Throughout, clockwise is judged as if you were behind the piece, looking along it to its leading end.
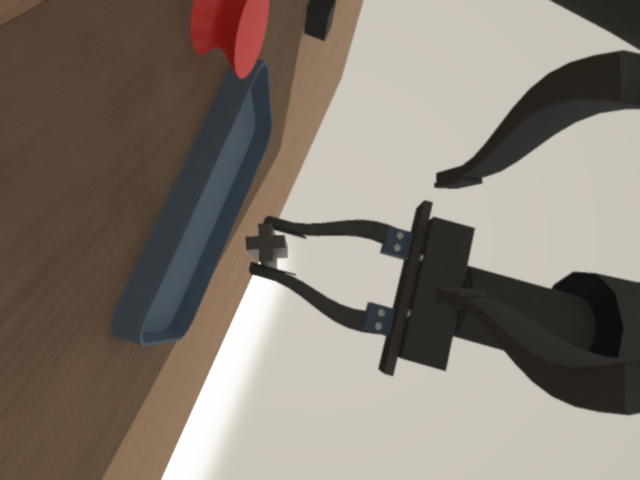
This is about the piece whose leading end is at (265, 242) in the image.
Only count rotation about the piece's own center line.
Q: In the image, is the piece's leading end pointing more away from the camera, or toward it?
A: toward
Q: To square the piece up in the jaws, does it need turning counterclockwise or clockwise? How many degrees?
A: counterclockwise, 19 degrees
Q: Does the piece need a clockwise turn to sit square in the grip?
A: no
